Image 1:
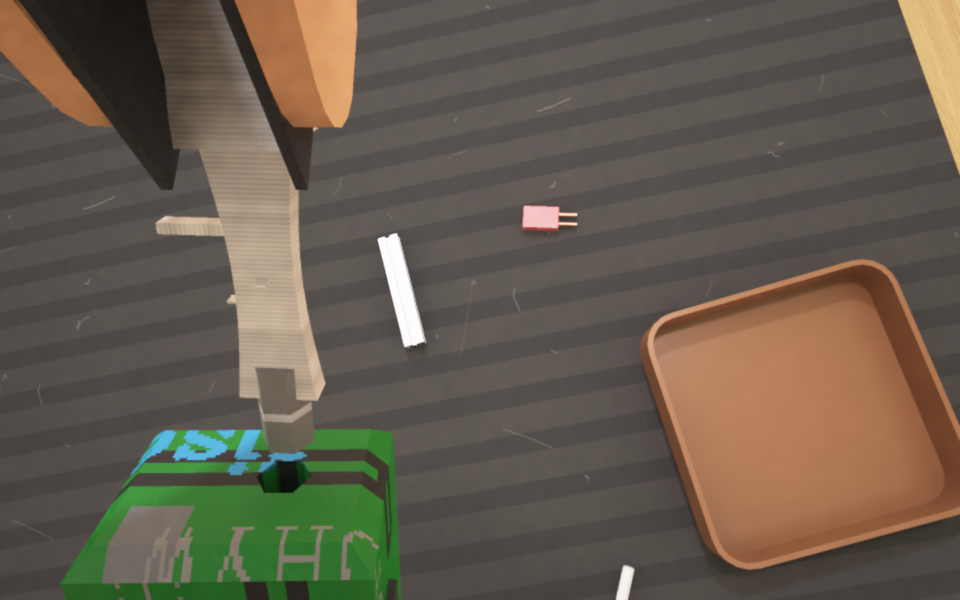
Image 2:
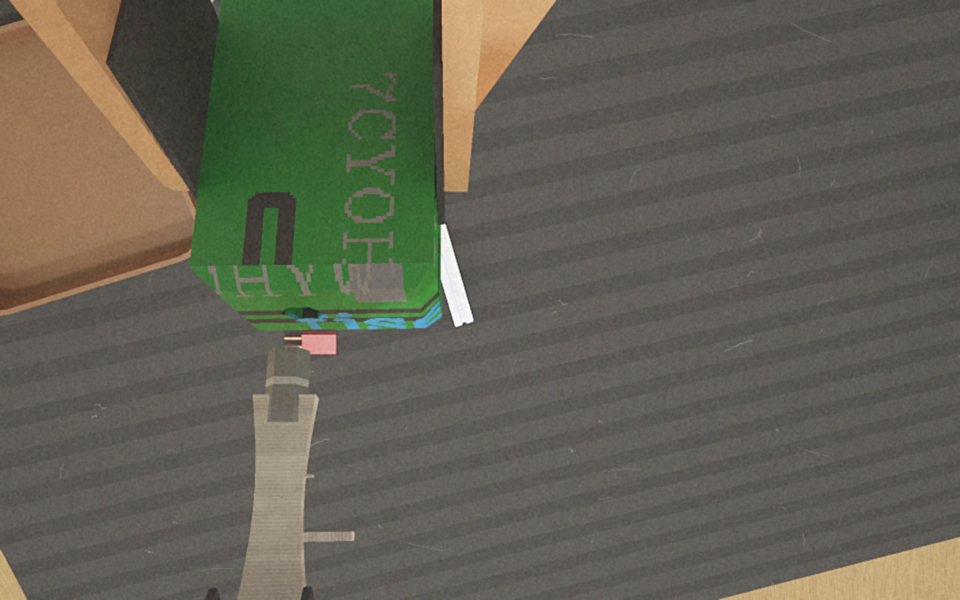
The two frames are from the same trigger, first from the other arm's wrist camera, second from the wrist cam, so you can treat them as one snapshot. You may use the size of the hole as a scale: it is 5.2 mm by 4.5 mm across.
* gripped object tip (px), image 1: [289, 439]
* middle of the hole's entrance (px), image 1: [284, 476]
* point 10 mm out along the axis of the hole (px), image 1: [271, 387]
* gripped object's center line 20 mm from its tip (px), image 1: [261, 231]
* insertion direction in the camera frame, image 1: [-0.01, 0.90, 0.44]
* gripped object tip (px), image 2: [289, 350]
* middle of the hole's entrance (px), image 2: [302, 313]
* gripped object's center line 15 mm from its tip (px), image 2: [280, 485]
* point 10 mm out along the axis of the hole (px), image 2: [297, 397]
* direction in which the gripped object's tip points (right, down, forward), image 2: [-0.02, -0.95, 0.30]
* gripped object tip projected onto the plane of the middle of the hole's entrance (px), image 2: [292, 312]
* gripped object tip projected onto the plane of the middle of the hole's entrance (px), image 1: [295, 479]

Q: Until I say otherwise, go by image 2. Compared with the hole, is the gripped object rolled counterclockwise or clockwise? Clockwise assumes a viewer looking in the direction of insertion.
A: clockwise

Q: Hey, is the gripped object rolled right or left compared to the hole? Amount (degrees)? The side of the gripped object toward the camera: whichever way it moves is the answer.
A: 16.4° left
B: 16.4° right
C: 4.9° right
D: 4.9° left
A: C

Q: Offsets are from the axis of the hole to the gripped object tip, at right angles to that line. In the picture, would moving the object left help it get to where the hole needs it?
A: No

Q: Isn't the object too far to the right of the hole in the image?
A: No
